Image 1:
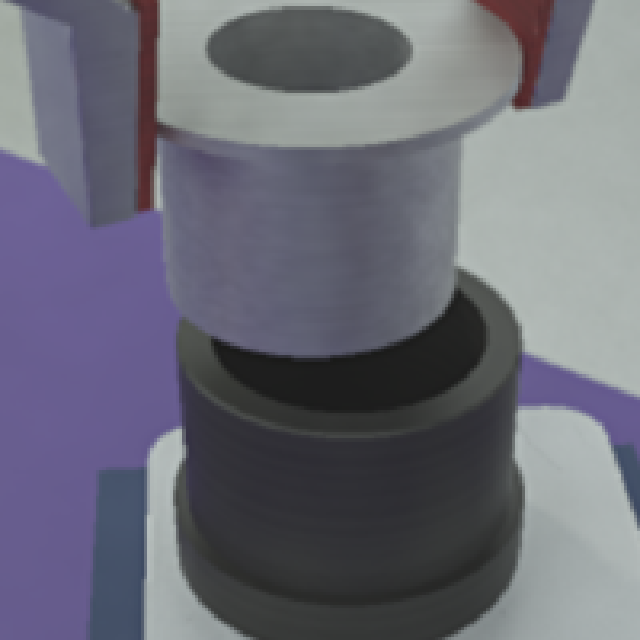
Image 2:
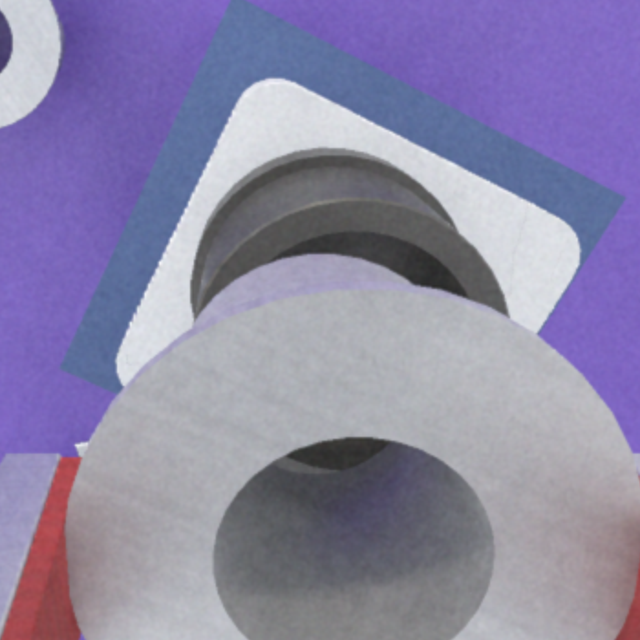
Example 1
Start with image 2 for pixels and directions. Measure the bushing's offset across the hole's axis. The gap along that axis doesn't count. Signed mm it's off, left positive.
6 mm
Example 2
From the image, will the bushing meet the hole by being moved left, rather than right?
No
